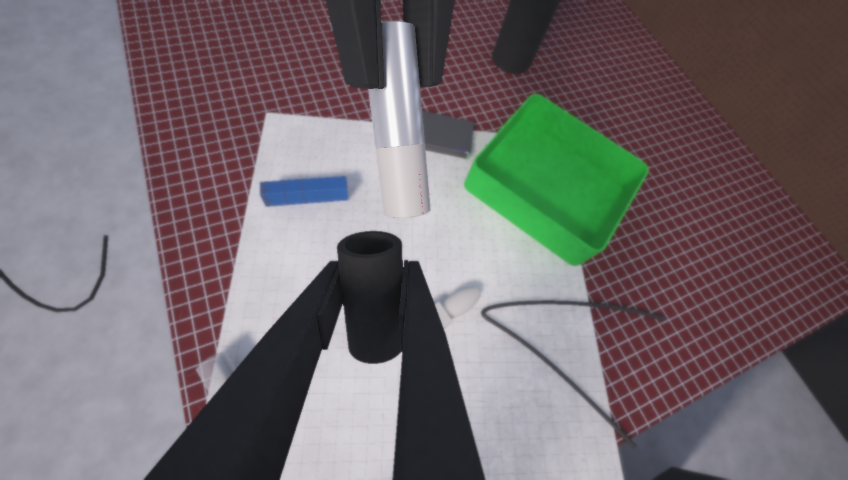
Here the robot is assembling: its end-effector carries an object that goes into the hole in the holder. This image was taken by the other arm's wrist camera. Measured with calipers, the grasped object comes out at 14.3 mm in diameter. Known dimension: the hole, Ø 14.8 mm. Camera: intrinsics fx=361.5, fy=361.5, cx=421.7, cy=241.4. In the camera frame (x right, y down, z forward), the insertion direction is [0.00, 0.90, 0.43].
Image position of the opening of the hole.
(369, 243)
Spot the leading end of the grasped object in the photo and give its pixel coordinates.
(407, 213)
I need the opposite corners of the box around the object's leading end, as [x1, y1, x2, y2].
[384, 207, 430, 218]
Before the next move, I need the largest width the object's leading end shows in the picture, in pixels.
47 px
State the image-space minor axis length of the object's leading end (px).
10 px
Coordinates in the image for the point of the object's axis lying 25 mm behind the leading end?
(398, 127)
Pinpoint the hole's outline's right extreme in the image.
(394, 242)
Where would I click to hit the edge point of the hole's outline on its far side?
(370, 233)
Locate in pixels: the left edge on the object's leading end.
(384, 215)
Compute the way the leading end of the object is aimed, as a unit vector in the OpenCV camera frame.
[0.09, 0.95, 0.29]
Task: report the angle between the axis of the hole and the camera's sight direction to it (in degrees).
65°
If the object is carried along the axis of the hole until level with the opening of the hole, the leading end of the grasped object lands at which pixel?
(408, 235)
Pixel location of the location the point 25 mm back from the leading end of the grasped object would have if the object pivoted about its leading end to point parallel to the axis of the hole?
(405, 127)
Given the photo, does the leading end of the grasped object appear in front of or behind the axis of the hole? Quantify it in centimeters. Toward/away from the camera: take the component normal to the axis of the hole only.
behind, 0.4 cm
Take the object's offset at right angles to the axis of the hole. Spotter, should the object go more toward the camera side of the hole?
Yes
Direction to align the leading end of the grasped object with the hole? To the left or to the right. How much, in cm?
left, 1.2 cm
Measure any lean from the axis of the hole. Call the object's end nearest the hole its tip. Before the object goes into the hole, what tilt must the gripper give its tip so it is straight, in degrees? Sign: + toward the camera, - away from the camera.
-9°
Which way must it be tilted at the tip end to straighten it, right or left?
left
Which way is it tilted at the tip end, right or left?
right
